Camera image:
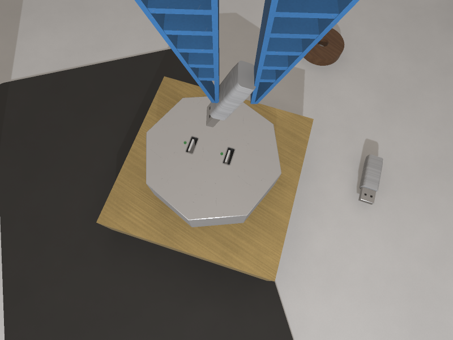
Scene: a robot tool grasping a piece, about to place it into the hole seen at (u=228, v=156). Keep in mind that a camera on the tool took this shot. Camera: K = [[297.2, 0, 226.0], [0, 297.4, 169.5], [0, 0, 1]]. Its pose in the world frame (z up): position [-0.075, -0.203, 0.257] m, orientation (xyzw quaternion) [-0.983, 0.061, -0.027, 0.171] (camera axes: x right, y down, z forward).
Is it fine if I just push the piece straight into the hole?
No. Swing the piece's tail end 22.7 deg left and 2.5 deg away from the camera, pivoting on its bottom. Twist it 16.4 deg clockwise, as seen from its tail end. Shift the piece 13 mm right and 6 mm toward the camera. Then push it straight in.
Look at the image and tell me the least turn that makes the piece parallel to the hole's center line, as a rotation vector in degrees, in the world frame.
[-6, -22, 0]
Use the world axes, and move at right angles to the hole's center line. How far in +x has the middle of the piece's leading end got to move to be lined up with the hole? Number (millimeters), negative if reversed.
12
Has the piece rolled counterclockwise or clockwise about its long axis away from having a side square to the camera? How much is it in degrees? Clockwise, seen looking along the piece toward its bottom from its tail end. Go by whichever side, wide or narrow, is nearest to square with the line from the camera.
counterclockwise, 33.7 deg
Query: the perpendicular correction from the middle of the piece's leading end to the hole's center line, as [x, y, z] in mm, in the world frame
[11.6, -7.8, 0.0]
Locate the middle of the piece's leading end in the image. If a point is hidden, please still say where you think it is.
(210, 117)
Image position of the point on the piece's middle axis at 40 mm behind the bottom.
(242, 80)
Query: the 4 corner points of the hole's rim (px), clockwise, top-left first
(228, 147), (234, 149), (229, 164), (222, 162)
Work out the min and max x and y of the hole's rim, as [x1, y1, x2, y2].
[222, 147, 234, 164]
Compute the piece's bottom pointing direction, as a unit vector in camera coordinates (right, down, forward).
[-0.42, 0.26, 0.87]
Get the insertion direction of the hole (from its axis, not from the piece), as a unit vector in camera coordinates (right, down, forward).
[-0.03, 0.34, 0.94]
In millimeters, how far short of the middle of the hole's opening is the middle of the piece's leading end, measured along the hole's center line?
42 mm
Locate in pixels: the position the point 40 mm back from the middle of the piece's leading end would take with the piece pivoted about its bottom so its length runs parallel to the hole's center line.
(208, 71)
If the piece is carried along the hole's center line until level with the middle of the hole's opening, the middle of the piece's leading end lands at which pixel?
(211, 147)
